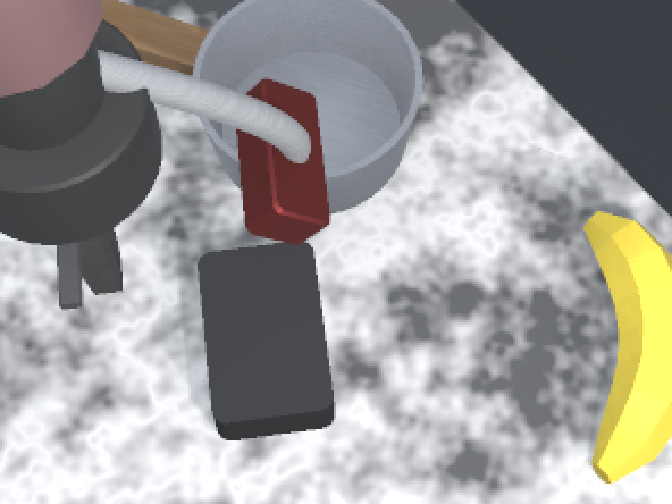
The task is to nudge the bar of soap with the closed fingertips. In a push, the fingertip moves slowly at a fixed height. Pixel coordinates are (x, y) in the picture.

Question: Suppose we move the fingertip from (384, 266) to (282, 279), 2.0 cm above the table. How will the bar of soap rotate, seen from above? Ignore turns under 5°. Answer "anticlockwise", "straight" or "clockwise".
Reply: anticlockwise
